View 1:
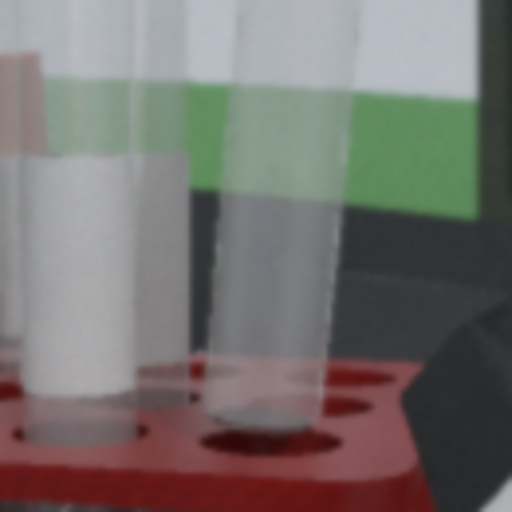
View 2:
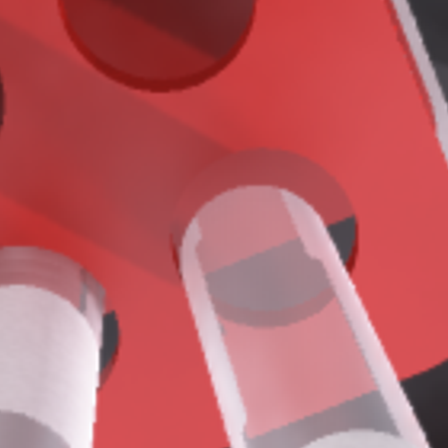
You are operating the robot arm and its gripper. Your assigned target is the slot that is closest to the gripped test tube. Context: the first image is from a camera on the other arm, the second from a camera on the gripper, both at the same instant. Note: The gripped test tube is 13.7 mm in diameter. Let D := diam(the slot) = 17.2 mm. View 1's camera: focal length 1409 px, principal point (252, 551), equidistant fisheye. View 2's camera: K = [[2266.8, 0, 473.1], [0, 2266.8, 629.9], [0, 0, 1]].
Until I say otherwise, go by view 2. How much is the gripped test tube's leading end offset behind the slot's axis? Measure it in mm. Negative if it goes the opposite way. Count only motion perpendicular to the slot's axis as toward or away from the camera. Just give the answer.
0.5
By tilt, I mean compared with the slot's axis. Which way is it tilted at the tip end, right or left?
left
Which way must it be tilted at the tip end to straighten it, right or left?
right
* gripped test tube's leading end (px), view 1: (261, 420)
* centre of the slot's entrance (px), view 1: (271, 441)
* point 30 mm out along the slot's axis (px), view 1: (272, 185)
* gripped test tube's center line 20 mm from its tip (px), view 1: (276, 252)
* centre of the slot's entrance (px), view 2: (265, 239)
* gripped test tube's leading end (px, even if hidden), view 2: (254, 255)
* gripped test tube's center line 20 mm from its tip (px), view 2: (284, 334)
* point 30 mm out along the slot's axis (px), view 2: (276, 363)
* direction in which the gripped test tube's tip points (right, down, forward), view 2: [-0.21, -0.47, 0.86]
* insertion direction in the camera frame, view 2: [-0.11, -0.48, 0.87]
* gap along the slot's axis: 2.5 mm
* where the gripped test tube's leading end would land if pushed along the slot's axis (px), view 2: (254, 245)
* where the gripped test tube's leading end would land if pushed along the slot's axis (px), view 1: (261, 441)
